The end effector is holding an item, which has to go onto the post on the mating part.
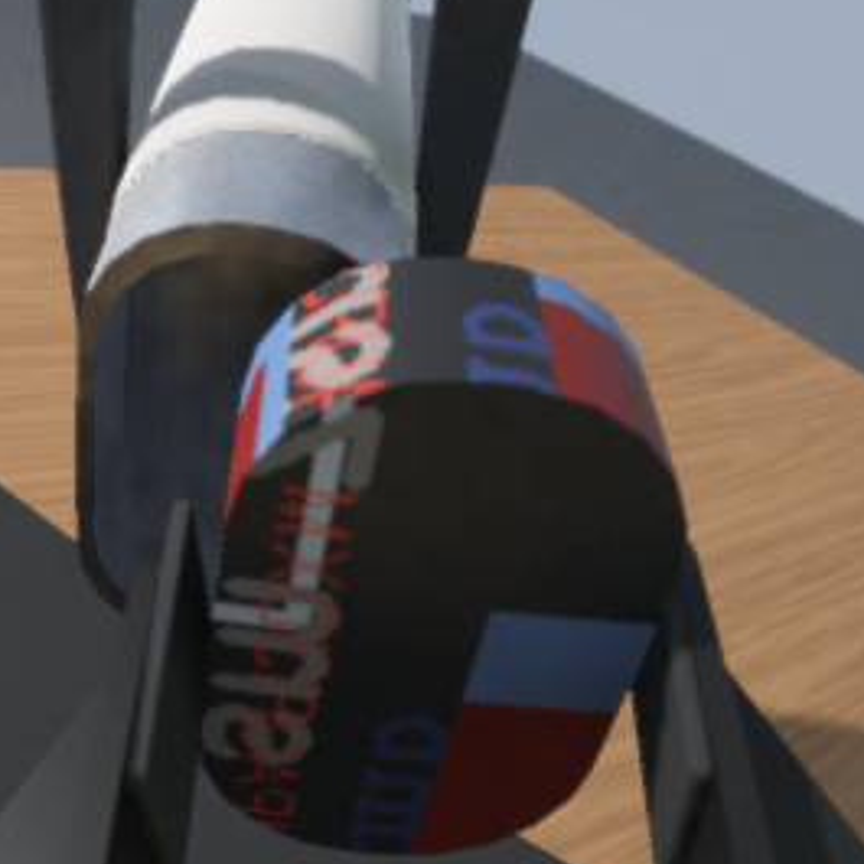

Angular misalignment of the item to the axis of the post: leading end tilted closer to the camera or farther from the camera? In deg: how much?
0°

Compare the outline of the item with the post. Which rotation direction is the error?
Clockwise

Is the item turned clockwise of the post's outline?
Yes.

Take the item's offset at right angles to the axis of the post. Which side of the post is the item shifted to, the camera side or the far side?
The far side, 1.9 mm.

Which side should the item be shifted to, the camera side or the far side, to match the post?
The camera side, 1.9 mm.

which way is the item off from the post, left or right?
right

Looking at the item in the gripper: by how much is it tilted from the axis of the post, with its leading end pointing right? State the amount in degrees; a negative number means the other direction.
-1

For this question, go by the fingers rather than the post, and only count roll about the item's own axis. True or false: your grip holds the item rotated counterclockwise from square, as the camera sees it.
False

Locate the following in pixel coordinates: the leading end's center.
(419, 524)

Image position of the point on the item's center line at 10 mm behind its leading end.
(423, 600)

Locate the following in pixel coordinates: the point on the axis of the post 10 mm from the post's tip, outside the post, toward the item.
(221, 536)

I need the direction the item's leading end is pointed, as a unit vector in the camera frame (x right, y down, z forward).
[-0.03, -0.44, 0.90]

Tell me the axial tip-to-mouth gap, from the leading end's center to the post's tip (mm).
4.5

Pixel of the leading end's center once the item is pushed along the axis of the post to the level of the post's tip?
(418, 493)

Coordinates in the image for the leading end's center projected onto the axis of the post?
(228, 495)
